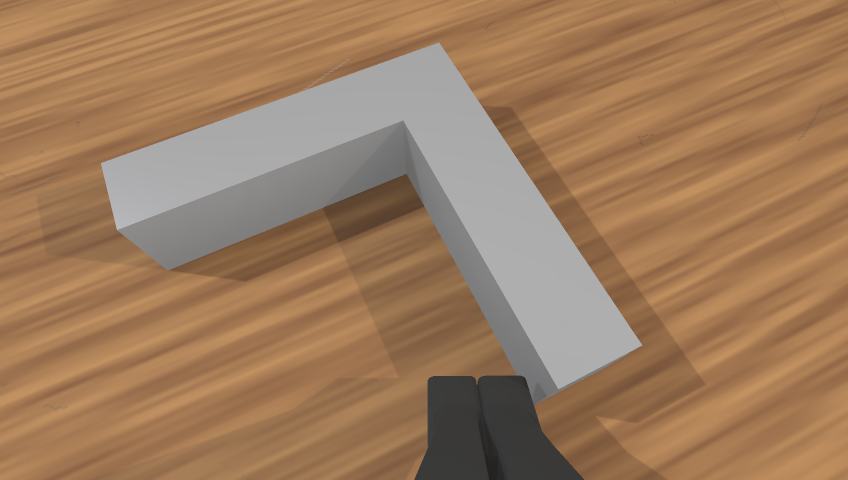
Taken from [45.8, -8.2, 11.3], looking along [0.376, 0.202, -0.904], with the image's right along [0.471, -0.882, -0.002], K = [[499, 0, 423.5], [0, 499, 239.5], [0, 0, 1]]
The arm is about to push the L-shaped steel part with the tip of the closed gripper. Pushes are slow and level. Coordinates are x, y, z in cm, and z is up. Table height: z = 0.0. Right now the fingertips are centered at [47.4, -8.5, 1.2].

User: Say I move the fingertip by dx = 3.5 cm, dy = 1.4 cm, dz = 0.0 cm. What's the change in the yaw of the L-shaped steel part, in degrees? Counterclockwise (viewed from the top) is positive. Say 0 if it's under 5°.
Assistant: 20

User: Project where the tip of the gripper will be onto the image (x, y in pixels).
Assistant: [485, 225]

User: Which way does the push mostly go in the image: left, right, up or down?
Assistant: up

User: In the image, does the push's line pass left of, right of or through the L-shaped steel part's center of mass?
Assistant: Right of it
